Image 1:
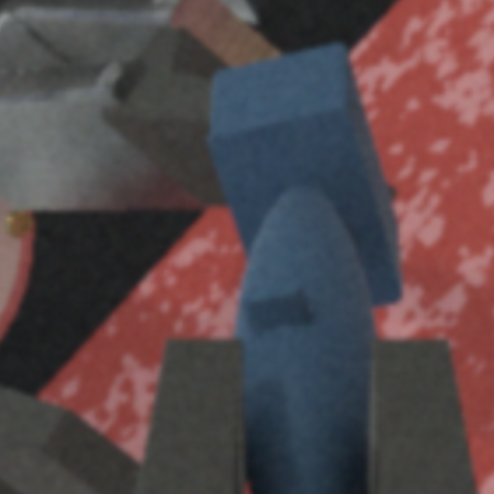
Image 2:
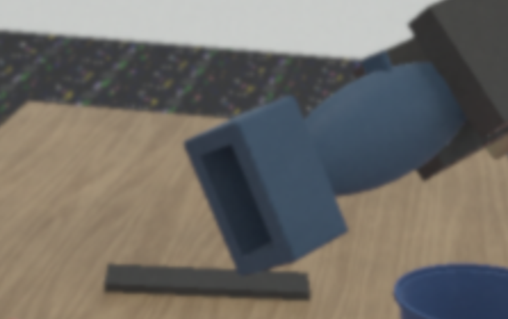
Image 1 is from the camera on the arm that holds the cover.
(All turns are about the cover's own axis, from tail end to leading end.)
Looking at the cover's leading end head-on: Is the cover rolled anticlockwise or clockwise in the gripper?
clockwise

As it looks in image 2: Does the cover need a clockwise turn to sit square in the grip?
no
